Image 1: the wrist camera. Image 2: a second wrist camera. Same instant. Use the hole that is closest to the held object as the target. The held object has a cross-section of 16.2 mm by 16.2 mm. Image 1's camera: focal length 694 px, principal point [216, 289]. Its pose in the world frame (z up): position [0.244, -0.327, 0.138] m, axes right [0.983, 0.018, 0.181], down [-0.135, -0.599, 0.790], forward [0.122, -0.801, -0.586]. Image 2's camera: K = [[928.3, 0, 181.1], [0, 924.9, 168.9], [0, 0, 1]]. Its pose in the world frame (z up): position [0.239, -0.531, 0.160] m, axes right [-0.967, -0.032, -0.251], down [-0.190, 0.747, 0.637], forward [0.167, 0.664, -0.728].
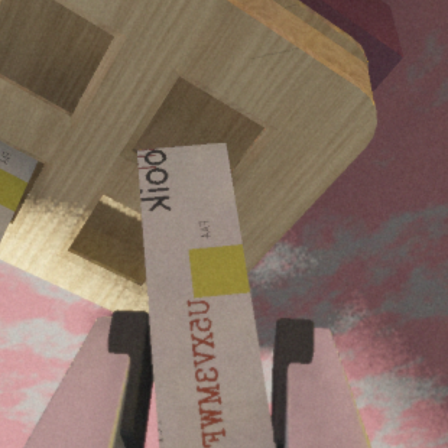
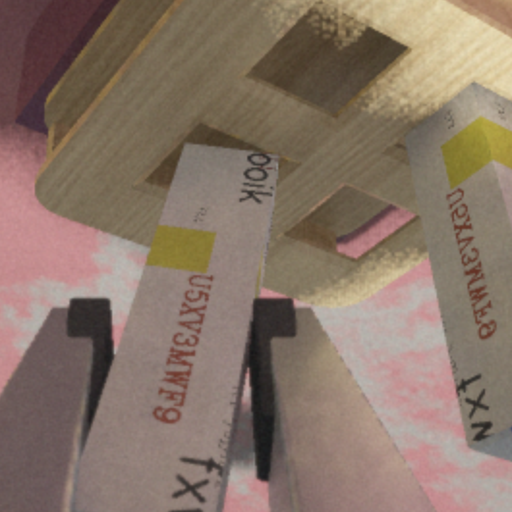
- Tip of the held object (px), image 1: [183, 172]
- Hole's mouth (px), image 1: [197, 143]
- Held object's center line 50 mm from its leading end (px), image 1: [211, 419]
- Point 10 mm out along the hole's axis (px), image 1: [191, 172]
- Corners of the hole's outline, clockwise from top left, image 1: [178, 79], [266, 132], [212, 198], [130, 153]
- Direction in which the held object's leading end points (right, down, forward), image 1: [-0.11, -0.85, 0.51]
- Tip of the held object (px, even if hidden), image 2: [229, 184]
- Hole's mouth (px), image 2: [215, 175]
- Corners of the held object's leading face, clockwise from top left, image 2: [189, 144], [275, 155], [268, 222], [187, 211]
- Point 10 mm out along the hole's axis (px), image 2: [216, 219]
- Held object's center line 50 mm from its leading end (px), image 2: [176, 403]
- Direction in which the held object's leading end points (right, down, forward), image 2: [0.18, -0.57, 0.80]
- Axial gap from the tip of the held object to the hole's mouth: 5 mm
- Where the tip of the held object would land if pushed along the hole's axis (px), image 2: [228, 163]
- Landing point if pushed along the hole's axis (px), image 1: [185, 158]
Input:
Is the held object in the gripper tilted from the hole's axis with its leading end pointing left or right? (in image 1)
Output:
Left
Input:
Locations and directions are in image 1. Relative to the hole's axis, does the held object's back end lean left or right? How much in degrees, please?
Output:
Right, 13°
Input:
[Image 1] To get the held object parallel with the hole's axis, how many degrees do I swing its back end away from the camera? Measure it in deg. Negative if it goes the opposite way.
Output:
-13
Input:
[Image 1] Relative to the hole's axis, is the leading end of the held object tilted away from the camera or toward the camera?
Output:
Toward
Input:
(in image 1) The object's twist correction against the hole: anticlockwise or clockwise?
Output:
The twist correction is clockwise.
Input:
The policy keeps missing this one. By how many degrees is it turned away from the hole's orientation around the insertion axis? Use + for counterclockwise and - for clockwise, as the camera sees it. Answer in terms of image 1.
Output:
32°
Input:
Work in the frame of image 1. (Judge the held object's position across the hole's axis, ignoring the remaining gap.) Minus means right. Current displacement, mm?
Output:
2 mm
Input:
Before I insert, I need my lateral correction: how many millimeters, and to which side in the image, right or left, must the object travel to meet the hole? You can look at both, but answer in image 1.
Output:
2 mm, right
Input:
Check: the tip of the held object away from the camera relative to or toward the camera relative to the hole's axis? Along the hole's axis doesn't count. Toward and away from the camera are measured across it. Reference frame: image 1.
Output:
Away
